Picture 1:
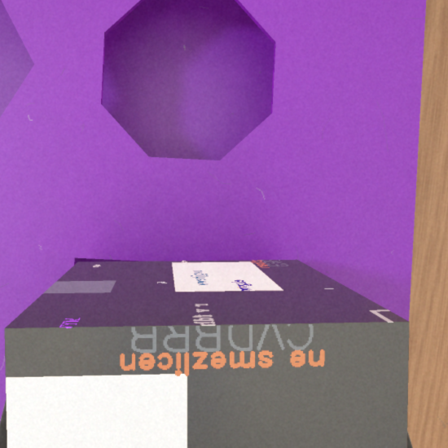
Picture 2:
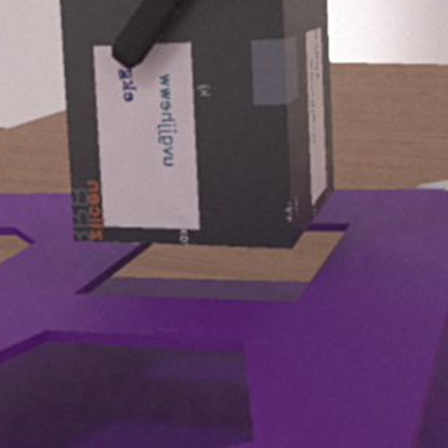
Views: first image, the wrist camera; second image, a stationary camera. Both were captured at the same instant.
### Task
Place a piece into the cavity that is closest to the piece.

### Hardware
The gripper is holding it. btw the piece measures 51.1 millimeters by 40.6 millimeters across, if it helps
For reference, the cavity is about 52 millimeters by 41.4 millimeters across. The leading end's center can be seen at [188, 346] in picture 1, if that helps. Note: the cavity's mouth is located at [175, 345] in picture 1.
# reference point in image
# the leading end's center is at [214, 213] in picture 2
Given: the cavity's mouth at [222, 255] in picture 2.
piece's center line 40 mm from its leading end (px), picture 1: [201, 421]
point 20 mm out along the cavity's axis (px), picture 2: [213, 157]
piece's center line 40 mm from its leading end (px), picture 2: [205, 15]
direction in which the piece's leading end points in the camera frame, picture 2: [0.06, 0.99, 0.10]
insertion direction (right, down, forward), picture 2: [0.10, 0.99, 0.11]
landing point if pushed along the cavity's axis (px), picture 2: [217, 251]
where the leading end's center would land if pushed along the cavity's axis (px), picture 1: [188, 338]
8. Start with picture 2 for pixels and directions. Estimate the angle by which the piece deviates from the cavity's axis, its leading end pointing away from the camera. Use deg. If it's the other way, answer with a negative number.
-1
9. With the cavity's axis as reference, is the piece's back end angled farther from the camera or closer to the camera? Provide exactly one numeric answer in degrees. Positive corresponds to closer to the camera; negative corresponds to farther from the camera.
-1
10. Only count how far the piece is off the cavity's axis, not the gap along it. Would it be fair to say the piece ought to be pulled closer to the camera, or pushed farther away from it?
pulled
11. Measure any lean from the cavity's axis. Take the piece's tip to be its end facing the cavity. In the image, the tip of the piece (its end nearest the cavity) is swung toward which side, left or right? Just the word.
left
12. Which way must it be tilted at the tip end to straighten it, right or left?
right
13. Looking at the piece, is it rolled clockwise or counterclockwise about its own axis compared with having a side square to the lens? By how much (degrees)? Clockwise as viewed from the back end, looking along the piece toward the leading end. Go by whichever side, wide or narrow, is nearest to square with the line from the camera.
clockwise, 15°
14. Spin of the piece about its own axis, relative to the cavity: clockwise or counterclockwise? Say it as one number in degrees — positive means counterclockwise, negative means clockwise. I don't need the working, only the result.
3
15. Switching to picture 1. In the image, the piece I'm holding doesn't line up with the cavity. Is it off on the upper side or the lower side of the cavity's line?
upper
